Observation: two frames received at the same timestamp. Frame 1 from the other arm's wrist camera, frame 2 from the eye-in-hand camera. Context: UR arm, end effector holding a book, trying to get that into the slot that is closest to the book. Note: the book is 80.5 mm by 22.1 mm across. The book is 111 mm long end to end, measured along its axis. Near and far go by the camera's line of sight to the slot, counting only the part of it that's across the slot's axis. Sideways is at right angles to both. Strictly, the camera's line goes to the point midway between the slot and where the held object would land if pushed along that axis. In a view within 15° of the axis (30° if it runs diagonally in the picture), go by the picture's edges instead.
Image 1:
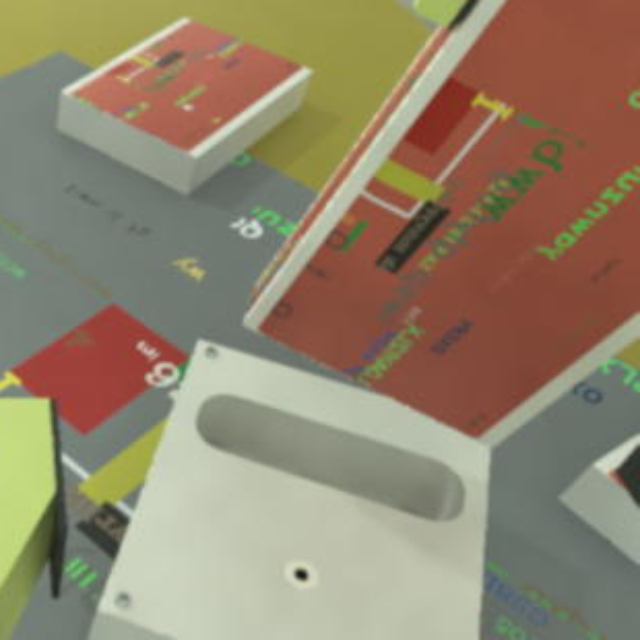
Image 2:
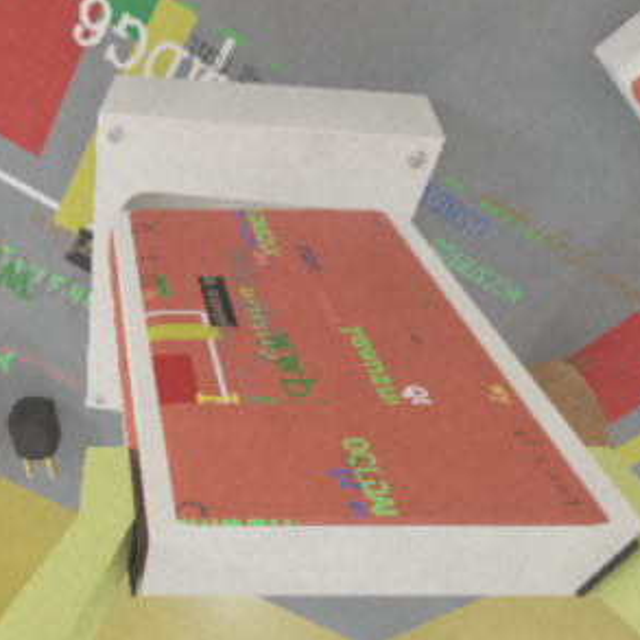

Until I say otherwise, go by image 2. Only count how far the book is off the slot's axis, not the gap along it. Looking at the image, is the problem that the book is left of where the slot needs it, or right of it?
It's right of it.
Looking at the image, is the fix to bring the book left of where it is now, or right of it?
The fix is to bring it left.
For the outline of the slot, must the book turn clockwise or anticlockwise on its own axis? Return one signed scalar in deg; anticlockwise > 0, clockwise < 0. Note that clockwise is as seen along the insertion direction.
0
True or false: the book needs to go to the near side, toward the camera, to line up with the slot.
False
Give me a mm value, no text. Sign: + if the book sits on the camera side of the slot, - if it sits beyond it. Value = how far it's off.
12.5
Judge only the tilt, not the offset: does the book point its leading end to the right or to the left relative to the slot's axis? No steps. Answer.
left
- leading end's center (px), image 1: [368, 363]
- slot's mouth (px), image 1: [327, 454]
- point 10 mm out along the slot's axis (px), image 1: [339, 434]
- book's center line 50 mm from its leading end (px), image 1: [492, 235]
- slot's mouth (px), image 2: [242, 239]
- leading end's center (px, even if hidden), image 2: [248, 246]
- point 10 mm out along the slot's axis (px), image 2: [241, 254]
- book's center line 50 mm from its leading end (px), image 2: [289, 351]
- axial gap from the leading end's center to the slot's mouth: 29.0 mm
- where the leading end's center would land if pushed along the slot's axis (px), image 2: [250, 200]
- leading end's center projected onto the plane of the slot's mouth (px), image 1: [332, 426]
